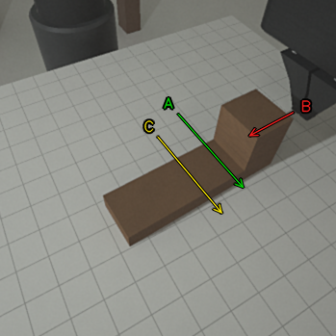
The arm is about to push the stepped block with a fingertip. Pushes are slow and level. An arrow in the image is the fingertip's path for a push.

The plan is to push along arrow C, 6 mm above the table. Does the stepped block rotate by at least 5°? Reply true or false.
true
